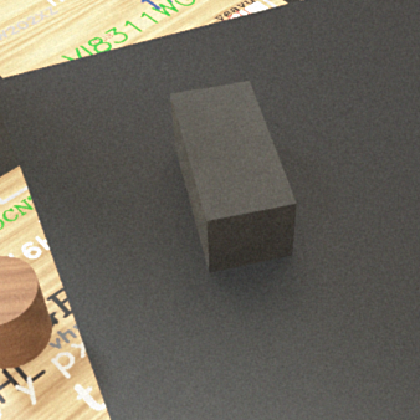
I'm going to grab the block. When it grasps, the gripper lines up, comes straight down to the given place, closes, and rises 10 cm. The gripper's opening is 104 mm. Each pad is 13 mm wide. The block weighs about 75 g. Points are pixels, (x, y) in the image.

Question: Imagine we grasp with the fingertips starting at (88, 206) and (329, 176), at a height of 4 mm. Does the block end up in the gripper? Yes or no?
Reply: Yes
